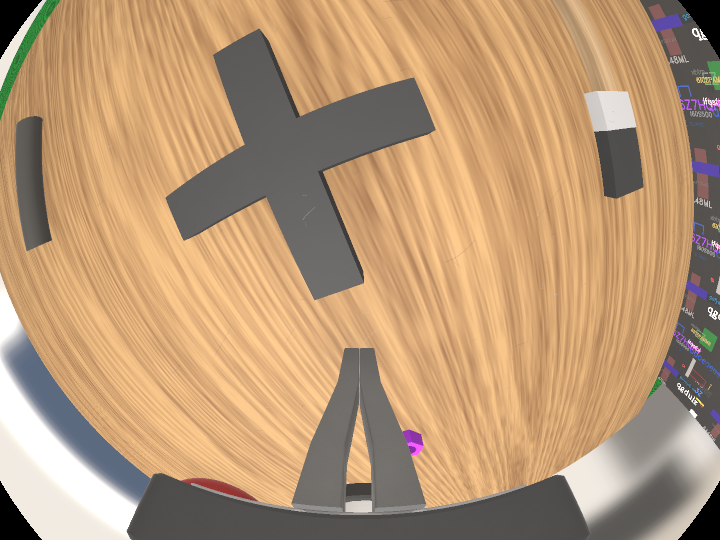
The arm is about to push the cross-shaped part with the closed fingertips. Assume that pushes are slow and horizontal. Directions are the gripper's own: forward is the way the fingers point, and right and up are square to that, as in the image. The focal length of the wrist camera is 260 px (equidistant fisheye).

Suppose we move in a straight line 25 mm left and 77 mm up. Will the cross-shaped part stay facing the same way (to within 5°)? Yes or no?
Yes
